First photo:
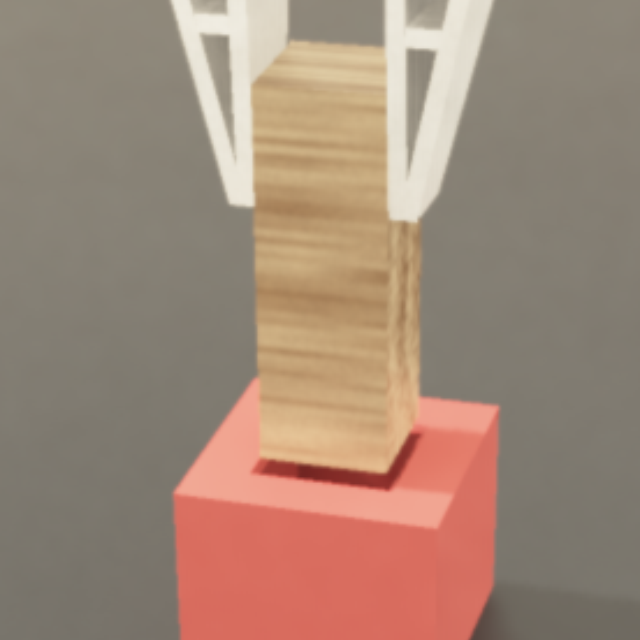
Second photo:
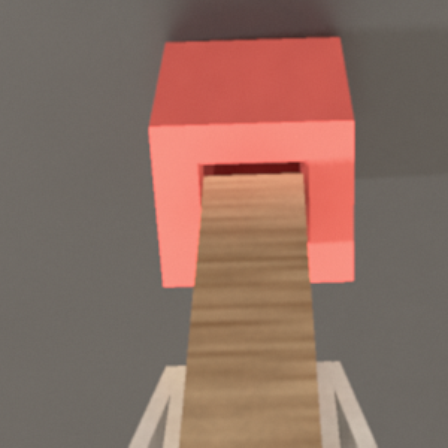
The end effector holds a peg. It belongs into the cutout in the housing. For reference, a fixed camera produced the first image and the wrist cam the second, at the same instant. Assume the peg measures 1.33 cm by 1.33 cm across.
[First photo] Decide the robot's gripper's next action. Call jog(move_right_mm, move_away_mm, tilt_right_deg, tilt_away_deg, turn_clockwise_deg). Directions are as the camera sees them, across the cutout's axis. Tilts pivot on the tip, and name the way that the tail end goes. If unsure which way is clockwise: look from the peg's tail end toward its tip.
jog(0.0, 0.1, 0, 0, 0)
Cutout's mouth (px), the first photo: (340, 449)
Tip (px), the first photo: (340, 436)
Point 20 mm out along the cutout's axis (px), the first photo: (339, 272)
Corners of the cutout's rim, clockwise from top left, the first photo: (296, 412), (421, 427), (388, 488), (257, 471)
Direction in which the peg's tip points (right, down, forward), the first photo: [0.04, 0.86, 0.51]
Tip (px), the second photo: (255, 215)
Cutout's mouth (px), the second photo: (255, 206)
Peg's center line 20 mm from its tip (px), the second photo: (254, 333)
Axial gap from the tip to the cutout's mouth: 1.5 mm
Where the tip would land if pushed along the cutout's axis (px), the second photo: (255, 207)
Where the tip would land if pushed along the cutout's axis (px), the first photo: (340, 449)
